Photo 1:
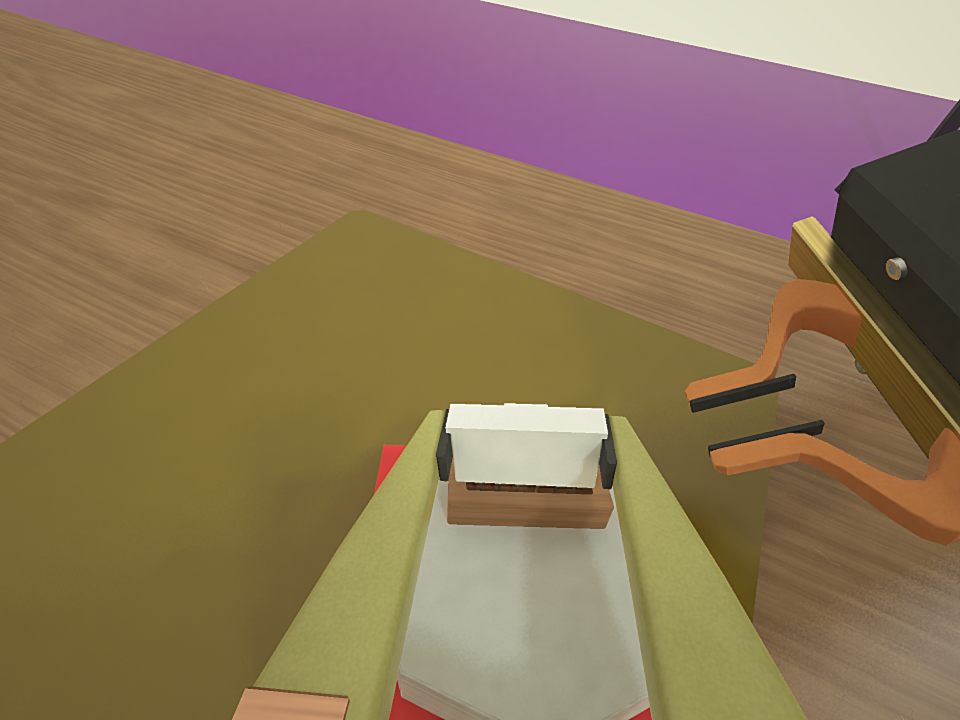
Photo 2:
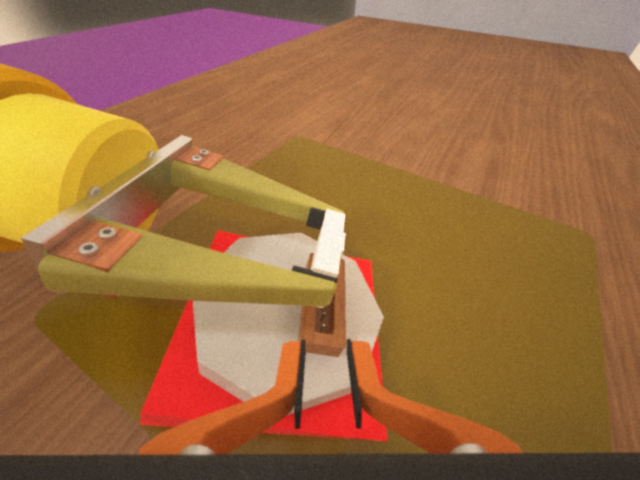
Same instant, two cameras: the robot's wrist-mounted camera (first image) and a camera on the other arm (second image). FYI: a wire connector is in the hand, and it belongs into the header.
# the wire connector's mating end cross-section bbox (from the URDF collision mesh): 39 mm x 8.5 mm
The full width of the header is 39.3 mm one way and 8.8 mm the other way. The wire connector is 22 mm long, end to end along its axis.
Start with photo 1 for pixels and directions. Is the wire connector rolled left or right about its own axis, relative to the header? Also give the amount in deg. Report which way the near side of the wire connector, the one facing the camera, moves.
7° left
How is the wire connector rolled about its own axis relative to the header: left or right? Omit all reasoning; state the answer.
left
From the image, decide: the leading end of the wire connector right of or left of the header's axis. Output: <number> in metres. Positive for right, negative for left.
-0.002
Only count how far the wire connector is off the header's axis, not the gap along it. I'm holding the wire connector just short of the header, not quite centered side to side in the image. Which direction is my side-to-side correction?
Rightward.
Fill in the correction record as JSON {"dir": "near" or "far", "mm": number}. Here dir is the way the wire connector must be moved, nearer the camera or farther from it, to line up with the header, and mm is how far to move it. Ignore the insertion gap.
{"dir": "far", "mm": 7}
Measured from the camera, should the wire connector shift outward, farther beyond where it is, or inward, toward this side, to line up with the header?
Outward
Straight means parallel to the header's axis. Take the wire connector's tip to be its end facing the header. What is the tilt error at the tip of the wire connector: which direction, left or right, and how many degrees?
Right, 7°
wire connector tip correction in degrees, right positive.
-7
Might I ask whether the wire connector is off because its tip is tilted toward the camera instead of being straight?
No
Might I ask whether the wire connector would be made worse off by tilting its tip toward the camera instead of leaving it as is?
No
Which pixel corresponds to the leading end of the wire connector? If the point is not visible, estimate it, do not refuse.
(524, 473)
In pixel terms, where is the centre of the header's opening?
(529, 480)
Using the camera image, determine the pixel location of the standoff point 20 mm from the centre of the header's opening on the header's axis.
(539, 435)
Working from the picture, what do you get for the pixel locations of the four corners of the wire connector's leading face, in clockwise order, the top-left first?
(459, 458), (592, 464), (595, 488), (455, 481)
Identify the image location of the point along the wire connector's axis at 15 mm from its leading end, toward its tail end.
(525, 436)
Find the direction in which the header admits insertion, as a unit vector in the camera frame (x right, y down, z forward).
[-0.08, 0.80, 0.59]
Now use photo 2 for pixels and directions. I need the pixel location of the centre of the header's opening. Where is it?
(325, 295)
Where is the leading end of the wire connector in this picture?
(319, 273)
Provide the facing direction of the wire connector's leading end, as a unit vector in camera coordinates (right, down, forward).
[-0.24, 0.75, 0.62]
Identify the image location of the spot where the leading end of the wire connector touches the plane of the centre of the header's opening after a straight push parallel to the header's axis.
(313, 286)
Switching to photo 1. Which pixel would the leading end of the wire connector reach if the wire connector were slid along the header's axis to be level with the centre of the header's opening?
(519, 497)
